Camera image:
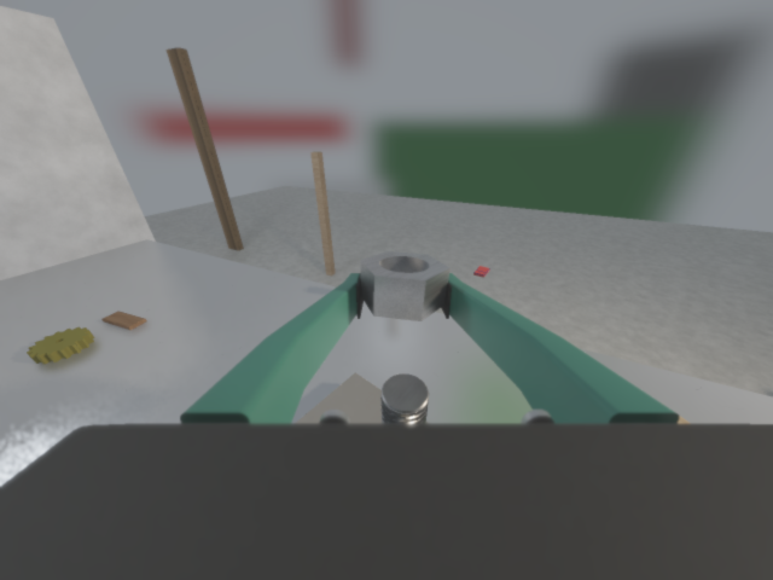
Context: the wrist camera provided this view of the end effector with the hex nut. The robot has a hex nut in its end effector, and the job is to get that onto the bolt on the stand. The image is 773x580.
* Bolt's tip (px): (405, 391)
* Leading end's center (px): (401, 300)
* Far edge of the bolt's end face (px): (405, 373)
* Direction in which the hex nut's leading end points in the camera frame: [-0.04, 0.91, 0.42]
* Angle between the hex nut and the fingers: 85.7 degrees
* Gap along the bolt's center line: 32.1 mm
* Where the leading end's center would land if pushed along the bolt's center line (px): (400, 347)
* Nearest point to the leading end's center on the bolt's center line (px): (407, 340)
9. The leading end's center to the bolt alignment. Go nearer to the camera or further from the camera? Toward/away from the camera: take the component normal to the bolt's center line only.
Nearer
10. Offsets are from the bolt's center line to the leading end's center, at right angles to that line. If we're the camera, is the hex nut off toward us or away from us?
away from us
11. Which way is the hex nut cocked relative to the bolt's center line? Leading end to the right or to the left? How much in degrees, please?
Left, 1.8 degrees
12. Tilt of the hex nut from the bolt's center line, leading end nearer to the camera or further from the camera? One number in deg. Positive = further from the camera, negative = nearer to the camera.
-6.1
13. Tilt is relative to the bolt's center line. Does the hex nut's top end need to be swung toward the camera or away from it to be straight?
The top end needs to be swung toward the camera.
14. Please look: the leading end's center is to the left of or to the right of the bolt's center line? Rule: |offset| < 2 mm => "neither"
Left
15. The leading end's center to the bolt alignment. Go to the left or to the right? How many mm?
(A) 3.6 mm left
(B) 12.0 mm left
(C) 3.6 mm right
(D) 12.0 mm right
C
